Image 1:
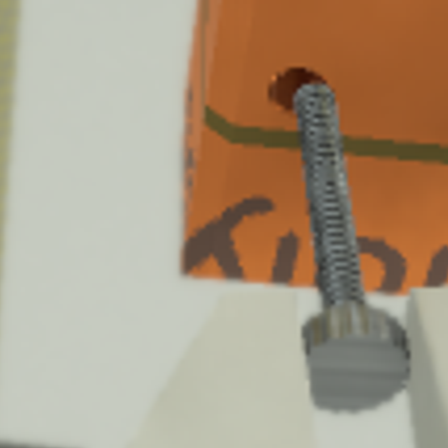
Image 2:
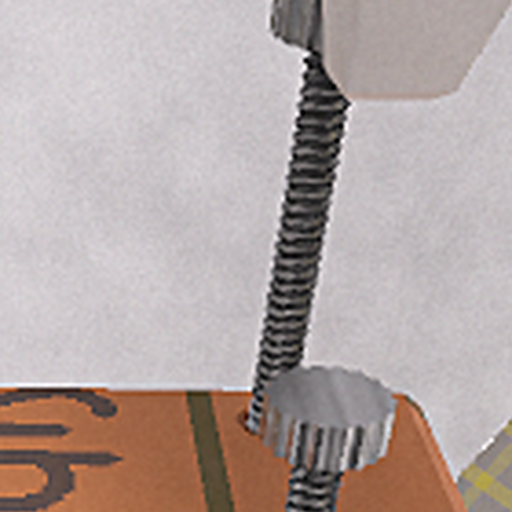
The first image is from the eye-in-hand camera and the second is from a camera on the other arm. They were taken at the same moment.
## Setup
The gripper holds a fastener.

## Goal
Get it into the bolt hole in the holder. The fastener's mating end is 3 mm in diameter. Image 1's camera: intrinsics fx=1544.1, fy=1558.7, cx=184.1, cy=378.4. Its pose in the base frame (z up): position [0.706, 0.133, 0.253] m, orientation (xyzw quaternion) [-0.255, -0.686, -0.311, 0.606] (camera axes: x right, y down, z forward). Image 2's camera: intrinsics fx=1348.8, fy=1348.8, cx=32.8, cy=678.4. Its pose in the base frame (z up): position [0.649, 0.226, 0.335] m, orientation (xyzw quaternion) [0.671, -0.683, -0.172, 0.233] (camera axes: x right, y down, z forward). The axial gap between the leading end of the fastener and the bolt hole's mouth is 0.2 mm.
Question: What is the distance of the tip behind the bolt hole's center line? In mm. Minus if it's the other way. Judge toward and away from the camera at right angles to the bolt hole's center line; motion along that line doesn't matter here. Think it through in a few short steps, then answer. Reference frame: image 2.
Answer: Image 2: tip at (268, 427), bolt hole at (268, 421)
Image 1: tip at (314, 97), bolt hole at (297, 91)
Let g be the gap along the axis, d the offset away from image 2's camera, and s the offset to the right in image 2
s ≈ 0.1 mm
In image 2 it looks -0.4 mm out along the axis: 0.88 g + 0.48 d = -0.4
In image 1 it looks 1.2 mm across the axis (right is positive): -0.91 d + 0.41 s = 1.2
Solving: g = 0.2 mm, d = -1.3 mm
Answer: -1.3
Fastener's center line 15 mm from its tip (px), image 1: (333, 235)
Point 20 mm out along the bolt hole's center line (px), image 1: (309, 283)
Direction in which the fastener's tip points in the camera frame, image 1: [-0.03, -0.73, 0.68]
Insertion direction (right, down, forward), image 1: [0.01, -0.74, 0.68]
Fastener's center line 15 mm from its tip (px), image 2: (305, 211)
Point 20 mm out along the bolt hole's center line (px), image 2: (313, 118)
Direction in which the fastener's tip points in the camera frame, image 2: [-0.03, 0.74, 0.67]
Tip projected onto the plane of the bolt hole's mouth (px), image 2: (267, 430)
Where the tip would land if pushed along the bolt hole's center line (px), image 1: (314, 95)
